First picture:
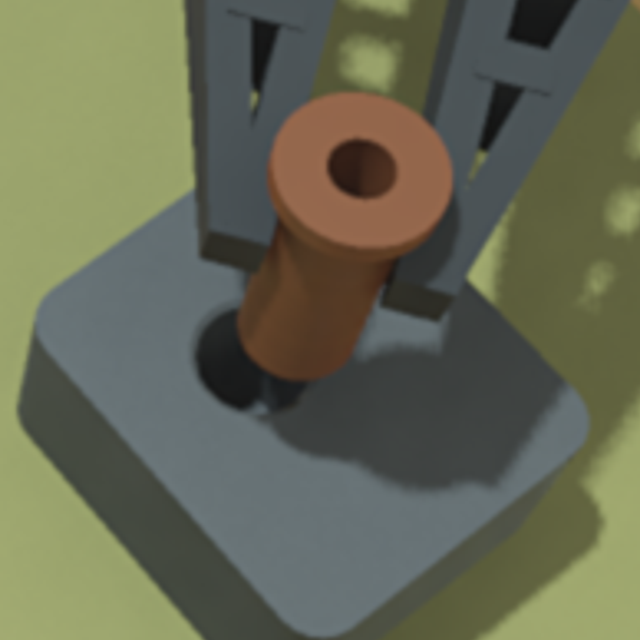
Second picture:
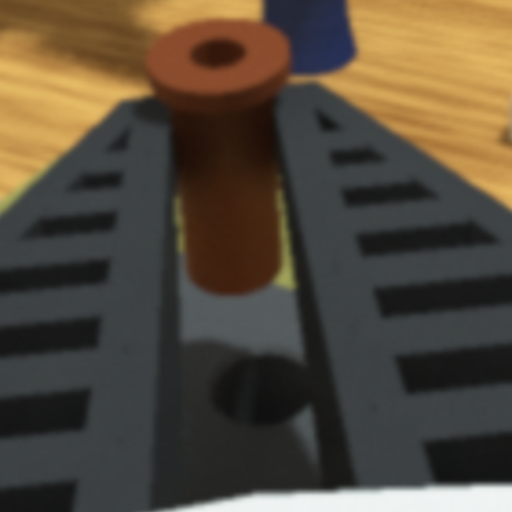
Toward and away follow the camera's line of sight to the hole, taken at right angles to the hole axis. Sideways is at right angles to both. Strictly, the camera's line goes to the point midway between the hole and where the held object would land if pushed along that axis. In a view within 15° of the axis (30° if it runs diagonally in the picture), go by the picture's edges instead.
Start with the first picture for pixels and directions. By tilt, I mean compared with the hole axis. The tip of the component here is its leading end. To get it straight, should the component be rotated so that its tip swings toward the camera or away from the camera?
Away from the camera
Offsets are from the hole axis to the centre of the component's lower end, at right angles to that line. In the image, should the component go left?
Yes
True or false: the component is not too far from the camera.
True
